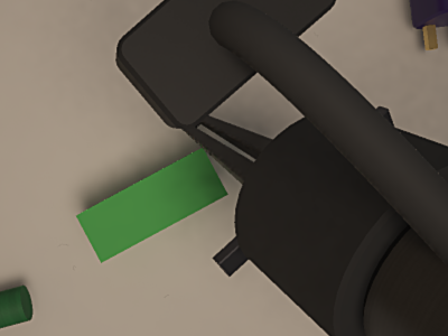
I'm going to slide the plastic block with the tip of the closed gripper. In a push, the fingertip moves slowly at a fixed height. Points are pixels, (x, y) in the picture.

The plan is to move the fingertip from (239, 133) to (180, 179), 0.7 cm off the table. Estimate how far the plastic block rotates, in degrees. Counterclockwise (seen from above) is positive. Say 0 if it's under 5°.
0
